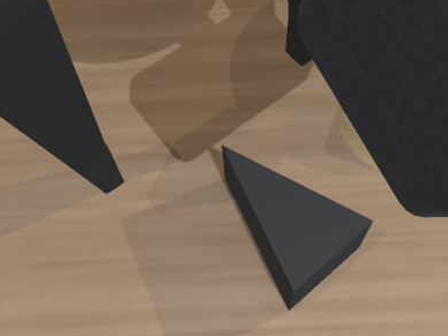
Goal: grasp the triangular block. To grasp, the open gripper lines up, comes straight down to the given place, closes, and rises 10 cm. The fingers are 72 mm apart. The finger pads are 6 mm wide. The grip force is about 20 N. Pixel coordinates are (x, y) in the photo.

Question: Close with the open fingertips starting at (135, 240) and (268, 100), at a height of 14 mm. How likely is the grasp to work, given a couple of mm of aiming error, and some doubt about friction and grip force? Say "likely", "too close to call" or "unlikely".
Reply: too close to call
